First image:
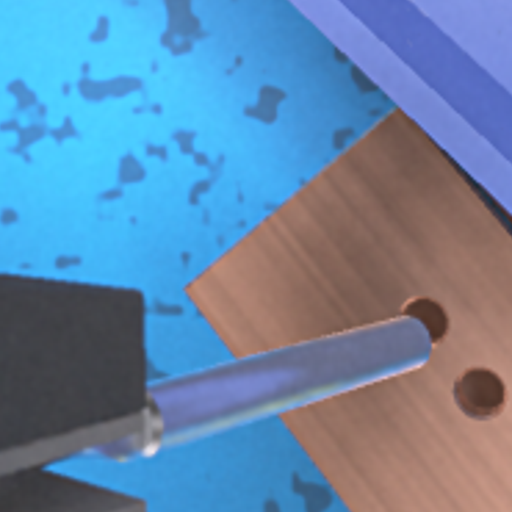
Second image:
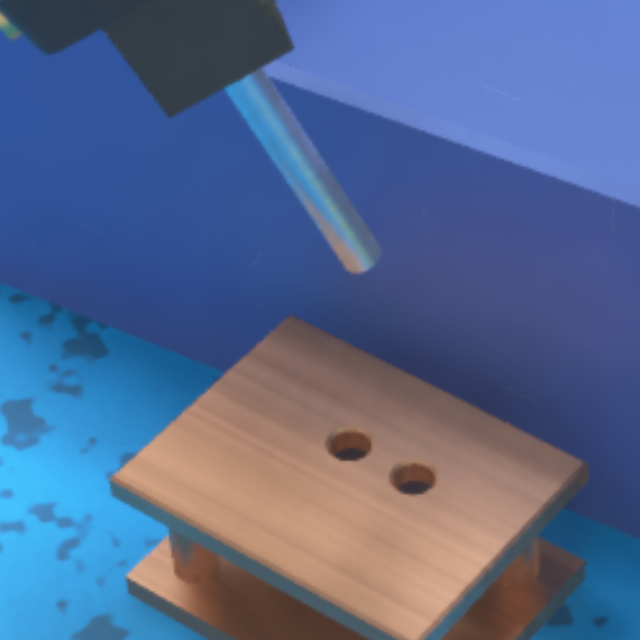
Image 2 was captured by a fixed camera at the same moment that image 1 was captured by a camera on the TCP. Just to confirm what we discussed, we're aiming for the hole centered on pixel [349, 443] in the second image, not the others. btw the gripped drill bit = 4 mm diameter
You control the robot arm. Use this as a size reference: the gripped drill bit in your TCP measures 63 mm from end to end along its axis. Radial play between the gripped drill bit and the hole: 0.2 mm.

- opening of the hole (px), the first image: [423, 322]
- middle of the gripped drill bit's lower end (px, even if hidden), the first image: [411, 341]
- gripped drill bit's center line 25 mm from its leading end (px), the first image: [176, 410]
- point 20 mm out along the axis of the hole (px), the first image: [377, 372]
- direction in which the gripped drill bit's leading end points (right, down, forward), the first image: [0.67, 0.00, 0.74]
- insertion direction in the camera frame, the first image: [0.33, 0.00, 0.94]
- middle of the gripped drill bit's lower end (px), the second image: [364, 259]
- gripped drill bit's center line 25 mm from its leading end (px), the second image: [251, 89]
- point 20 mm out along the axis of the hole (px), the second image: [340, 304]
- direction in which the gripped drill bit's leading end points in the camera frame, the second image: [0.39, 0.54, 0.75]
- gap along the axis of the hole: 22 mm
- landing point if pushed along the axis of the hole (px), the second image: [373, 417]
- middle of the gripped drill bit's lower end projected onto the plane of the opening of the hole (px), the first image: [457, 291]
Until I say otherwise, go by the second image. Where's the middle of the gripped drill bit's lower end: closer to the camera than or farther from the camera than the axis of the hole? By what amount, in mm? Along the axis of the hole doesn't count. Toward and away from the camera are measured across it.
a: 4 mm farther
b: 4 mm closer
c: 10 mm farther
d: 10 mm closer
a
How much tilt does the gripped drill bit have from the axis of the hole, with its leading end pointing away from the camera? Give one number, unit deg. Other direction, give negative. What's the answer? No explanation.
4
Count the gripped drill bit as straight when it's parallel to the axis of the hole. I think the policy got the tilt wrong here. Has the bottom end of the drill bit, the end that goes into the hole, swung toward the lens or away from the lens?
away
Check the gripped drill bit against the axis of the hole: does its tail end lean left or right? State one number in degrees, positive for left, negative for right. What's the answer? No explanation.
22
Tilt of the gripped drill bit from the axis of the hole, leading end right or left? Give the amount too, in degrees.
right, 22 deg
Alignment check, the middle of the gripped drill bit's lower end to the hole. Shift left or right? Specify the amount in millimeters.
left, 3 mm
